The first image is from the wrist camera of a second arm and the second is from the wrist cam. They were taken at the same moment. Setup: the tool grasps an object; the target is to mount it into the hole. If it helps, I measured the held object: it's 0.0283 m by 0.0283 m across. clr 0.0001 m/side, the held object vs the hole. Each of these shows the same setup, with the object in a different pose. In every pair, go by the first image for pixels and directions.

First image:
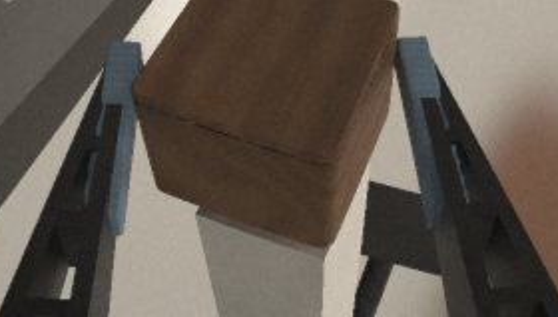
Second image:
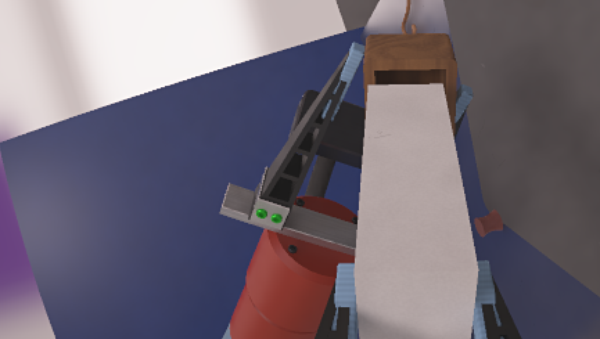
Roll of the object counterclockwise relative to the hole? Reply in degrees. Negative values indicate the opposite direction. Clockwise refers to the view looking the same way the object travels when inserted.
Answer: 0.0
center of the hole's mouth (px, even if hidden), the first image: (275, 146)
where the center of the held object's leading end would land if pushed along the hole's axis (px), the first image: (284, 153)

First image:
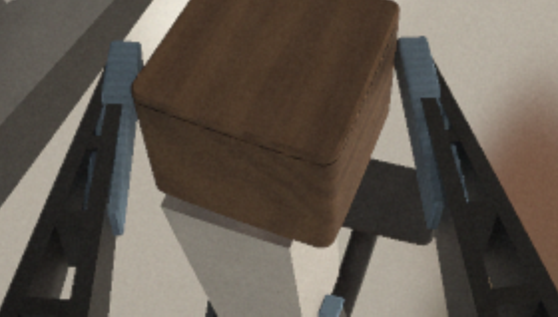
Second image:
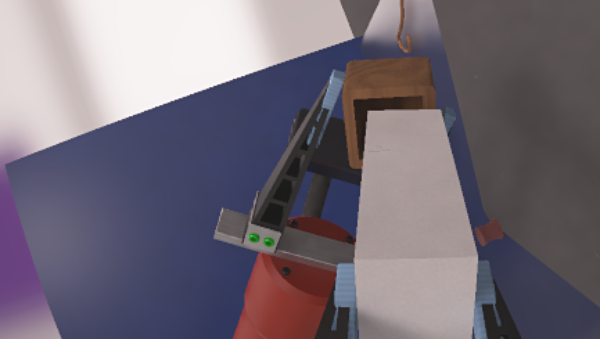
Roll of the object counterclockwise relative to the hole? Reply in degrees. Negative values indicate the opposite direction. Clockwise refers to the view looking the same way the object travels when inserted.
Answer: -2.3
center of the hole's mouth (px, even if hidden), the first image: (275, 146)
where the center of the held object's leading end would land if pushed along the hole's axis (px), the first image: (246, 147)

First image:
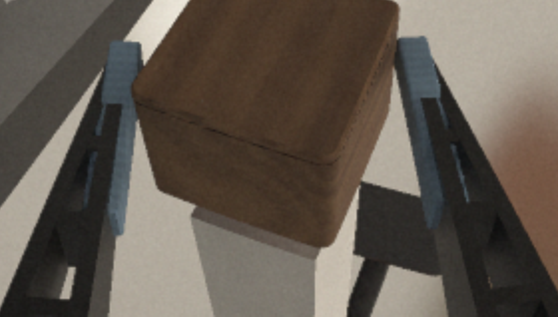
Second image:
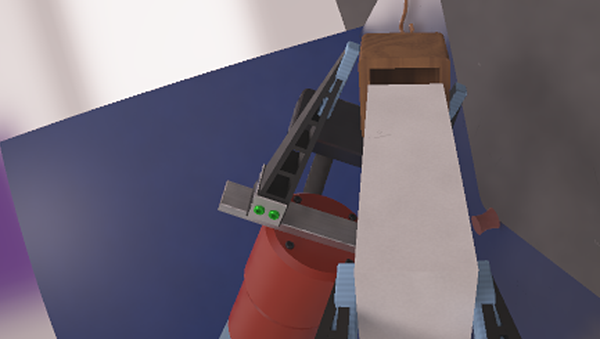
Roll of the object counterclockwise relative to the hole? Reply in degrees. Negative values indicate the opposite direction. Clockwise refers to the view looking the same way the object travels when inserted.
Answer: 0.0
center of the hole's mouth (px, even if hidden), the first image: (275, 146)
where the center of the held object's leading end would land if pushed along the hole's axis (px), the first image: (275, 146)
